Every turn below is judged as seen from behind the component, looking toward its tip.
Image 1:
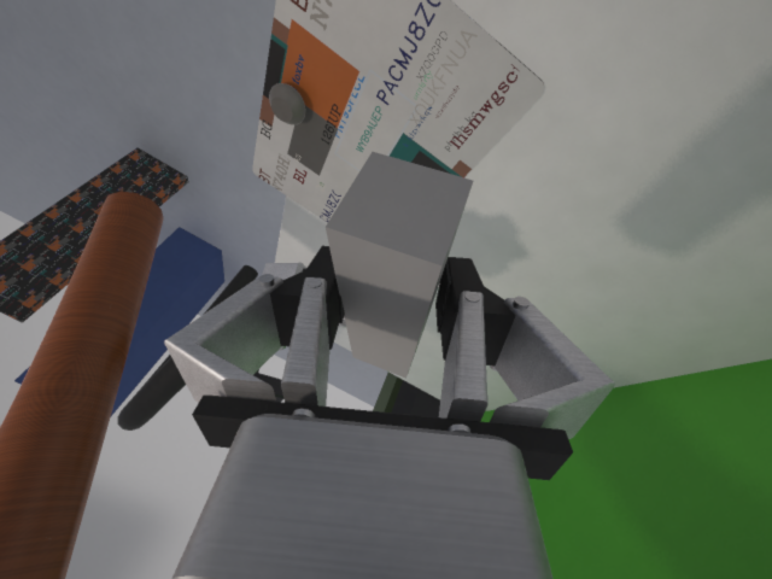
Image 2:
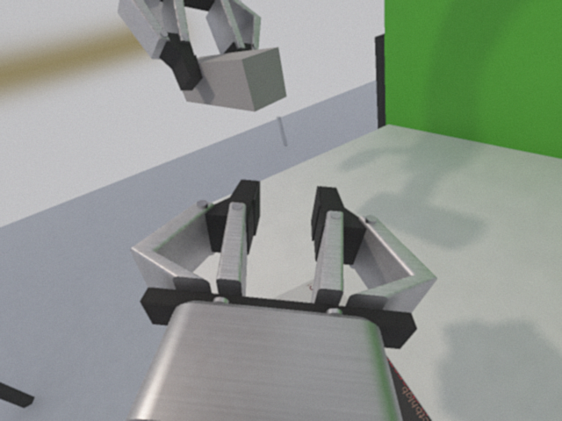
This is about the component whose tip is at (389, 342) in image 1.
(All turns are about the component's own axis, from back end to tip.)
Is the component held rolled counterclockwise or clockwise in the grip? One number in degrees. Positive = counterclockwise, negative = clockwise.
-16
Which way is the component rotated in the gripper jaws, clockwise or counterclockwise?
clockwise
